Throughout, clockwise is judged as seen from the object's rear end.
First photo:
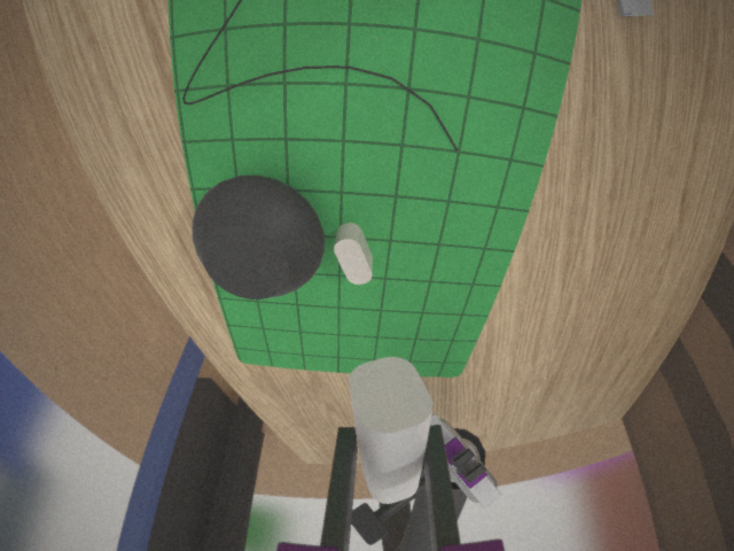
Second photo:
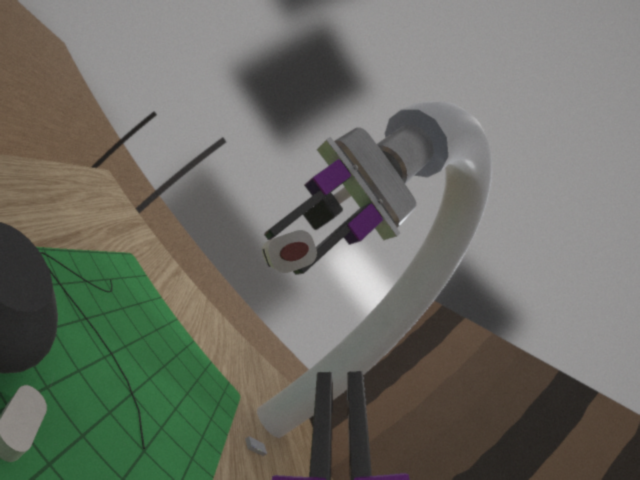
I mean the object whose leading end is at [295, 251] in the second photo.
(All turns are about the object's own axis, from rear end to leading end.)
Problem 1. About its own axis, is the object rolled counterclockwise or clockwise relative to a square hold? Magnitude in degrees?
counterclockwise, 19°
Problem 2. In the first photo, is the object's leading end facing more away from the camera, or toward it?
away
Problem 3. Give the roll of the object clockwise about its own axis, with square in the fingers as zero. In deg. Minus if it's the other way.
-19
